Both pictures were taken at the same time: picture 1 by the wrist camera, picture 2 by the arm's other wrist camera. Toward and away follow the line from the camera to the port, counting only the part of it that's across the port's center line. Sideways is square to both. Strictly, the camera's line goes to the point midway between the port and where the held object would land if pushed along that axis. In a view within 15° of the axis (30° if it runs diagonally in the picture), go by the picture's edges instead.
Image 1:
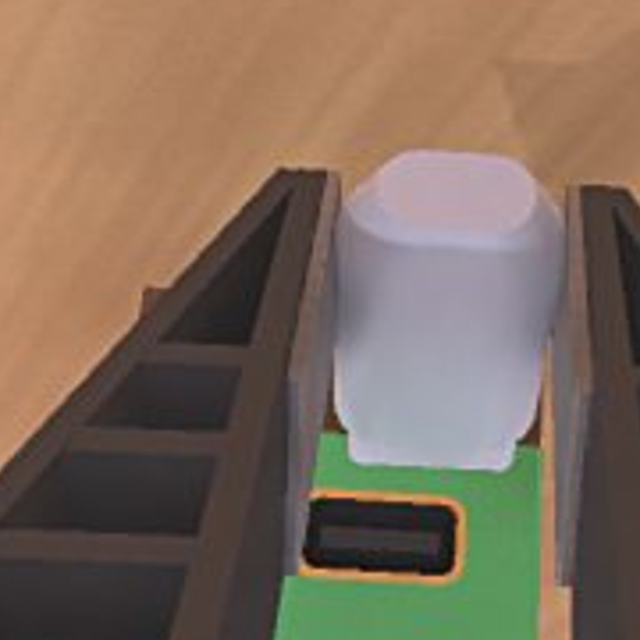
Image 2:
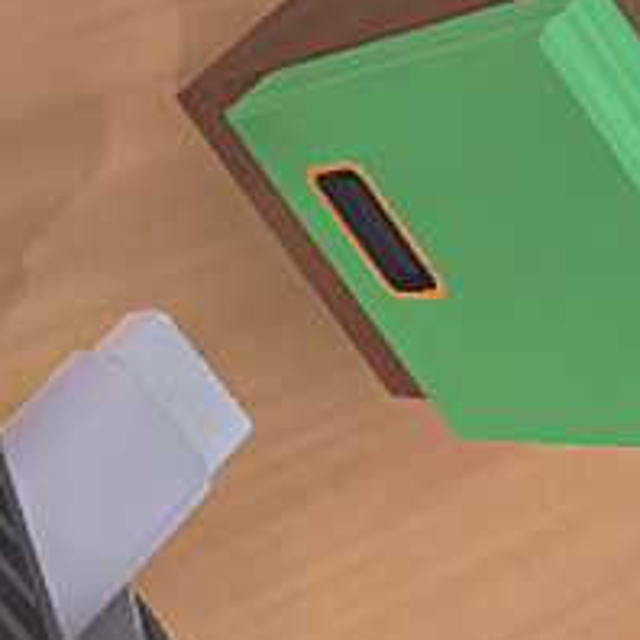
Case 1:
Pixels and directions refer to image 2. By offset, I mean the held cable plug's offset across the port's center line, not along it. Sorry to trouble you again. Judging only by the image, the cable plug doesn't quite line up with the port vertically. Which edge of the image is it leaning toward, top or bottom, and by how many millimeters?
Top, 2.8 mm
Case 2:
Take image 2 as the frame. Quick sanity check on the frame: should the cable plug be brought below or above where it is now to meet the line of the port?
Below
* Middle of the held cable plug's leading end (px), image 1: (432,431)
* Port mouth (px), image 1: (380,536)
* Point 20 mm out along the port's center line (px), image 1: (393,445)
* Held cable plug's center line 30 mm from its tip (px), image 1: (450,259)
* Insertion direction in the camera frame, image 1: [-0.16, 0.60, 0.78]
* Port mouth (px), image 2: (375,231)
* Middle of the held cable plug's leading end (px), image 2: (190,369)
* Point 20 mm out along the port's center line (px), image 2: (238,367)
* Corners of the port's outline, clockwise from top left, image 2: (309,174), (354,166), (443,290), (394,293)
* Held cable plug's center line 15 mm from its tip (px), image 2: (80,486)
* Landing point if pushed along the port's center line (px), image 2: (359,205)
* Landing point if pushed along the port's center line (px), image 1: (413,542)
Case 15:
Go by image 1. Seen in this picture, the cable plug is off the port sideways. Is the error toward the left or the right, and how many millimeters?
Toward the right, 3.2 mm
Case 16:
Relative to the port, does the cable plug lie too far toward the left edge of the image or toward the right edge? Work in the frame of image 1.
It lies too far toward the right edge.
